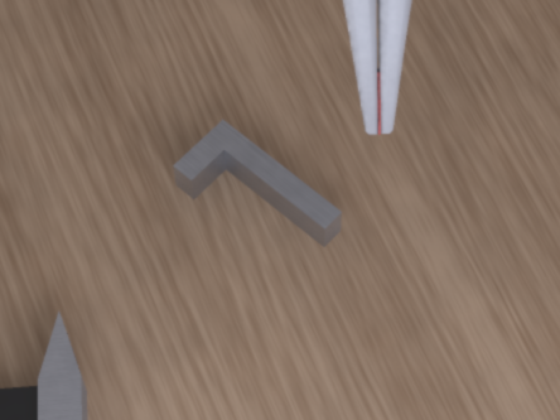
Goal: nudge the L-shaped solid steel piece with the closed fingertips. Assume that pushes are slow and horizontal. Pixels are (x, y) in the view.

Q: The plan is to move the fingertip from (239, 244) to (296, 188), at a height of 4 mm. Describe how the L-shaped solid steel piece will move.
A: It slides, and turns counterclockwise by about 40° (seen from above).
